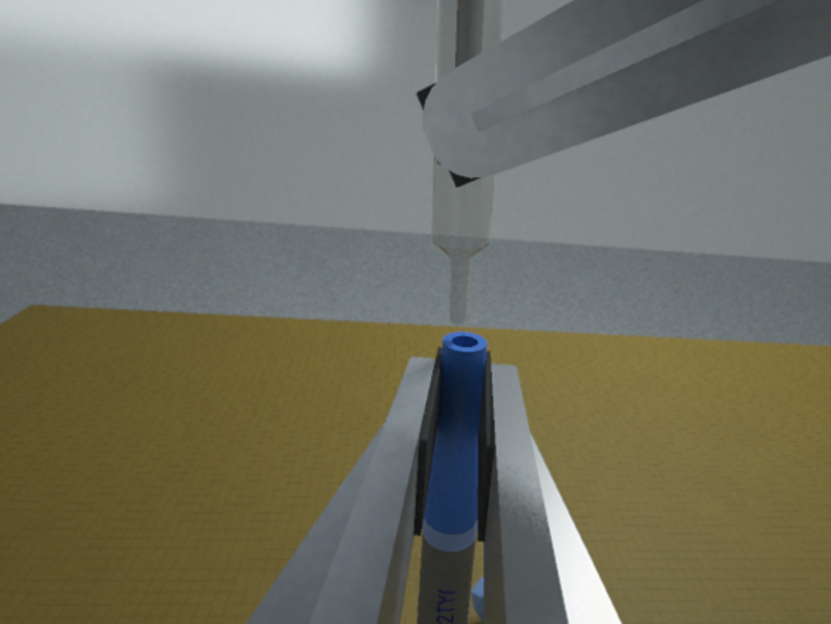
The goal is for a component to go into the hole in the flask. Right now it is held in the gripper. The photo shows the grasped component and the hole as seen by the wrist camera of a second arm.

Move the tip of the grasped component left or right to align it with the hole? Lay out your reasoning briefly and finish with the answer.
Tip at (457,321), hole at (464,341)
Gap along the axis ≈ 3.3 mm
Pushed straight in, it lands at (456,336)
Its miss has a component of 8.8 px left
Scale that way ≈ 5.04 px/mm
Offset = 8.8 / 5.04 = 1.7 mm
=> Right
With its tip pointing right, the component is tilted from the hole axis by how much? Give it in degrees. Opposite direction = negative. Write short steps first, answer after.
Tip at (457,321)
50 mm back along its center line: (468,46)
If it were straight, that would be at (478,46)
The difference has a component of 9.4 px left
At about 5.98 px/mm, that's 9.4 / 5.98 = 1.6 mm
Its back end leans asin(1.6 / 50) = 2° that way, so its tip points right
=> 2
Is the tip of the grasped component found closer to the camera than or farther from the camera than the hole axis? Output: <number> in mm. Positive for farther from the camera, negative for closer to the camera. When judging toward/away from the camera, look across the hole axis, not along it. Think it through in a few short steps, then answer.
Tip at (457,321), hole at (464,341)
Gap along the axis ≈ 3.3 mm
Pushed straight in, it lands at (456,336)
Its miss has a component of 4.2 px farther from the camera
Scale that way ≈ 2.17 px/mm
Offset = 4.2 / 2.17 = 1.9 mm
=> 1.9
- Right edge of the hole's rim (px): (478,342)
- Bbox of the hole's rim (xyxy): [451, 335, 478, 347]
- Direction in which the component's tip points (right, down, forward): [-0.03, 0.94, 0.33]
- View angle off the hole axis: 64°
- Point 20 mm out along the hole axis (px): (472,243)
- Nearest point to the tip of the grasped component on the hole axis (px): (466,326)
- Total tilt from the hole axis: 2°
